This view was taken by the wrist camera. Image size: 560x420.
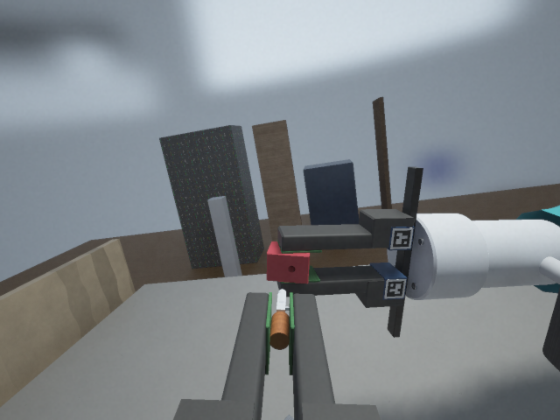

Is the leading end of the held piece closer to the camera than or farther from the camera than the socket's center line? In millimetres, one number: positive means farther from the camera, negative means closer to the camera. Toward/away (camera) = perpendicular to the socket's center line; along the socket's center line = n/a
1.0
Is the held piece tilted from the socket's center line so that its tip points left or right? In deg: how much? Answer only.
left, 5°
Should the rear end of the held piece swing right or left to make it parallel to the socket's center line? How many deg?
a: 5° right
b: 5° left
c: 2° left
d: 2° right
b
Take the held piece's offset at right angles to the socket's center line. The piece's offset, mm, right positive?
-2.6 mm
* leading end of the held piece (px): (282,292)
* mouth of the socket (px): (291,269)
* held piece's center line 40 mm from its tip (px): (279,340)
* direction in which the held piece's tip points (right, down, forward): [0.04, -0.25, 0.97]
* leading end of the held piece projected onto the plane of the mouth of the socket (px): (287,269)
